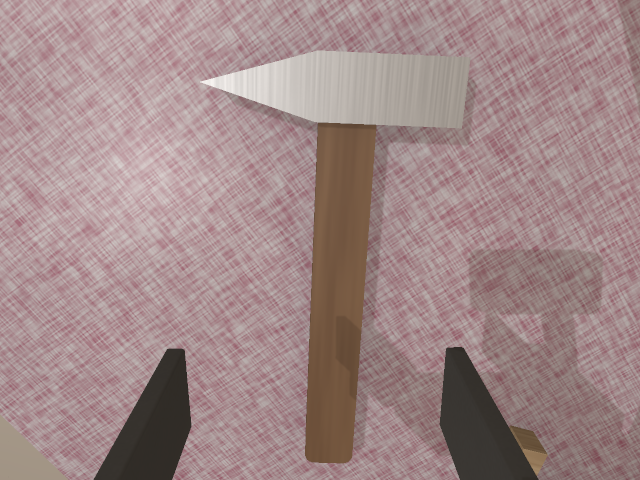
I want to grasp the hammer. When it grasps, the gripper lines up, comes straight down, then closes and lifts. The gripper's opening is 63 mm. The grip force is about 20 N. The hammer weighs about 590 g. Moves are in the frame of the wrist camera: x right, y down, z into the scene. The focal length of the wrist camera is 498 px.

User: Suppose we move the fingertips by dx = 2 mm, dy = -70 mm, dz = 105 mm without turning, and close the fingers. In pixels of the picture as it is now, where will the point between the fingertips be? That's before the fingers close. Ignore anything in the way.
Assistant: (321, 166)

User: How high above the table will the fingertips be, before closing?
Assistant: 13 mm

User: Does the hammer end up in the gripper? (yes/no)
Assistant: yes

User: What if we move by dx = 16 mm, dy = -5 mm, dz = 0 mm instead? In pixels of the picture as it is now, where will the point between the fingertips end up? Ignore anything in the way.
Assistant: (377, 366)

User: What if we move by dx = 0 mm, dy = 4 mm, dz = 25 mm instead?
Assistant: (316, 374)
